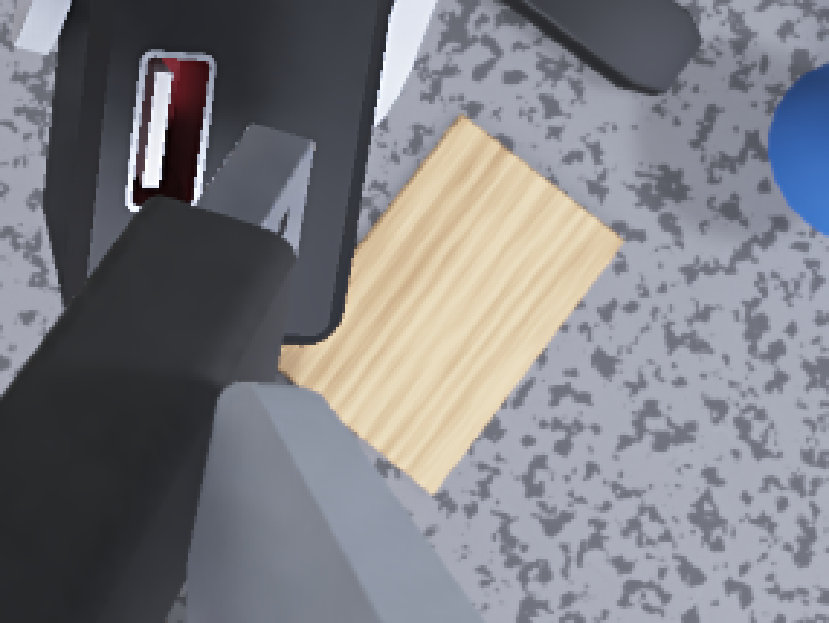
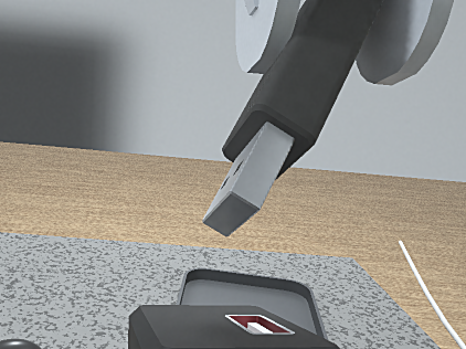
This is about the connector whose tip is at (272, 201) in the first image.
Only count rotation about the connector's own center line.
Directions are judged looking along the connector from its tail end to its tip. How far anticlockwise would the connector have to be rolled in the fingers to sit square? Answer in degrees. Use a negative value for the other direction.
-5
